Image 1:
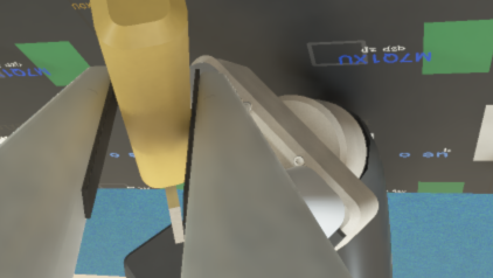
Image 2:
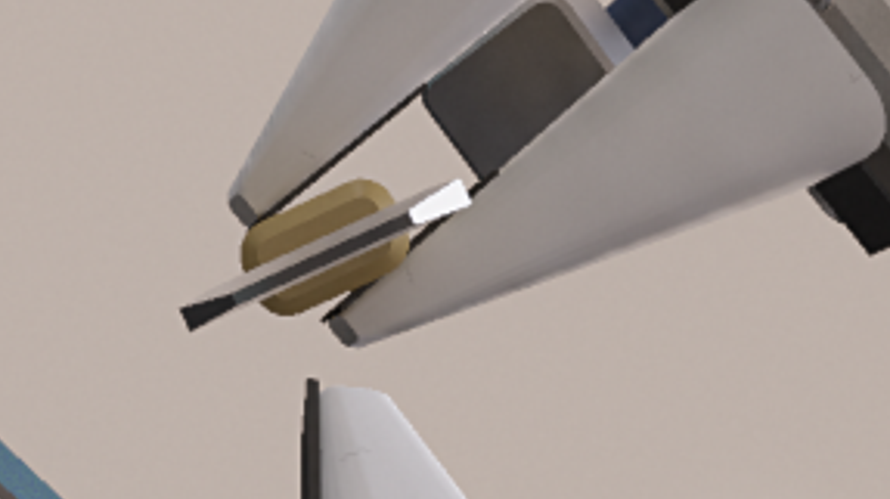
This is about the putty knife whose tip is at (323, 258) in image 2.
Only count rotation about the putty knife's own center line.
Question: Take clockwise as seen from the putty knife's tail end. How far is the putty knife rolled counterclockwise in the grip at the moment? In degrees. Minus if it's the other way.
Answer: 15
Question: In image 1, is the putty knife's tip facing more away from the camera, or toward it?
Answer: away
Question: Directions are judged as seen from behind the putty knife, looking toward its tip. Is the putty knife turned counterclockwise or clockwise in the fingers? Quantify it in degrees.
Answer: counterclockwise, 15 degrees
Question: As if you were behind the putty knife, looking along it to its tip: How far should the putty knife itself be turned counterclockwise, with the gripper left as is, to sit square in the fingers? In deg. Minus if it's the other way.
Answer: -15
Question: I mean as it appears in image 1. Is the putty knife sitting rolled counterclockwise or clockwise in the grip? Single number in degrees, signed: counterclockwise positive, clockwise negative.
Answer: 15
